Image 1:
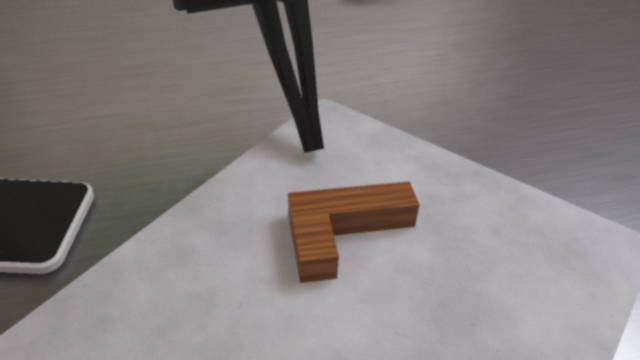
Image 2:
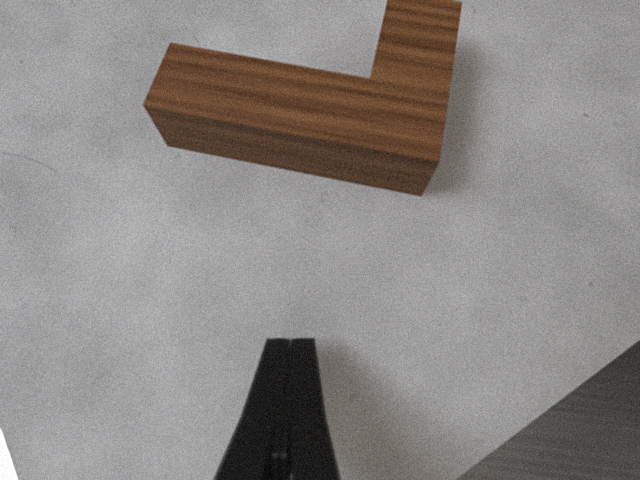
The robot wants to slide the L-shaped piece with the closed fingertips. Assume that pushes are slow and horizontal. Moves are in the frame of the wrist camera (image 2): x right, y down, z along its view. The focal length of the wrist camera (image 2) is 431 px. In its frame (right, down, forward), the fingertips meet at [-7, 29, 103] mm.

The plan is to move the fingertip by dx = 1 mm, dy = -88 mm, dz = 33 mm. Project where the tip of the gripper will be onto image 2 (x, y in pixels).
[302, 50]

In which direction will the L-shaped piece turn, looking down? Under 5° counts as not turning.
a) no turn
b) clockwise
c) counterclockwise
b
